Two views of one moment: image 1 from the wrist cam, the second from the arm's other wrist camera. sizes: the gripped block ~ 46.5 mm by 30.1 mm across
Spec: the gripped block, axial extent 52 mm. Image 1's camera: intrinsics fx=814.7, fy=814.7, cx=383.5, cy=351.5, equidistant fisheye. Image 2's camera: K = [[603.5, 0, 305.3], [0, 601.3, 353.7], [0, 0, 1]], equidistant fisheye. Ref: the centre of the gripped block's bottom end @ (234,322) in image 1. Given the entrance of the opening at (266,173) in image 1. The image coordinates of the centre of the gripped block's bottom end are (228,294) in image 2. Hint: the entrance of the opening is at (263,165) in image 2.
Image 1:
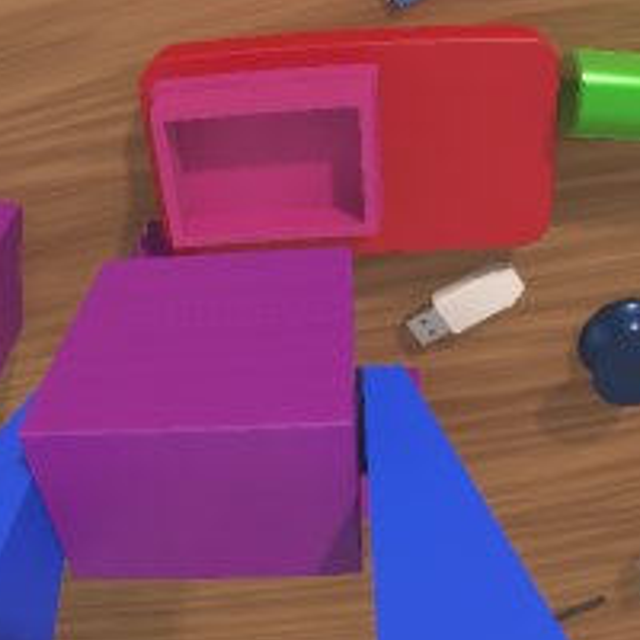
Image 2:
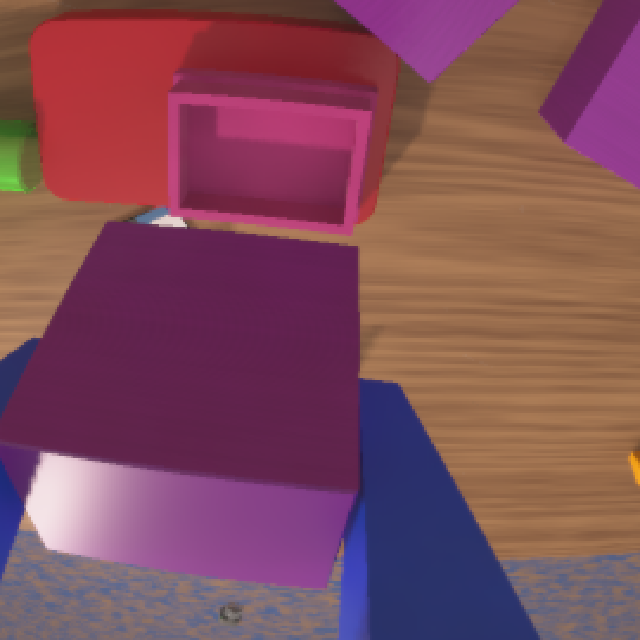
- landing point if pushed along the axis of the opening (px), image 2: (269,162)
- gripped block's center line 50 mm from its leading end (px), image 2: (175,519)
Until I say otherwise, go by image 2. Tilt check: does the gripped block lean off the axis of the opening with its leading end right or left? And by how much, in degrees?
left, 1 deg
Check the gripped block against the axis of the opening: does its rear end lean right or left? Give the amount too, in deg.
right, 1 deg
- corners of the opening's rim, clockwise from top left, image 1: (163,122), (359,106), (365,224), (183,236)
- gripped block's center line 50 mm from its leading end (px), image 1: (197,503)
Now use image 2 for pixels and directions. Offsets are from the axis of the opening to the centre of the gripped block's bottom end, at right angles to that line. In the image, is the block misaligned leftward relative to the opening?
No
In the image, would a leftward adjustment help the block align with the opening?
Yes
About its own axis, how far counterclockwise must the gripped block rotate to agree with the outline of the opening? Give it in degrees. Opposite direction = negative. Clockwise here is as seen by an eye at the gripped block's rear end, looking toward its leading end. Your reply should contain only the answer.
0
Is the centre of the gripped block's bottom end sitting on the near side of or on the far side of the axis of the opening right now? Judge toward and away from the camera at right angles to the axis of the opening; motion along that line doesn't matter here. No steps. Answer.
near side
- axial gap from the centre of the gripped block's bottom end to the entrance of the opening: 67 mm
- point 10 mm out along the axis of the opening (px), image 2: (258,179)
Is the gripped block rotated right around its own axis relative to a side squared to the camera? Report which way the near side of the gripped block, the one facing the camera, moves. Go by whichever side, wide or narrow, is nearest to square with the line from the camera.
no
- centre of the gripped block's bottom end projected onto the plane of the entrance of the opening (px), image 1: (260,177)
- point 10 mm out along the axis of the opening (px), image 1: (263,189)
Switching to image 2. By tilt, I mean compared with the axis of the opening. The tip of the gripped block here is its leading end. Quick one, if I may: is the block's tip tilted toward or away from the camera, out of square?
Toward
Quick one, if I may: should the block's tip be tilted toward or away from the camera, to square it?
Away
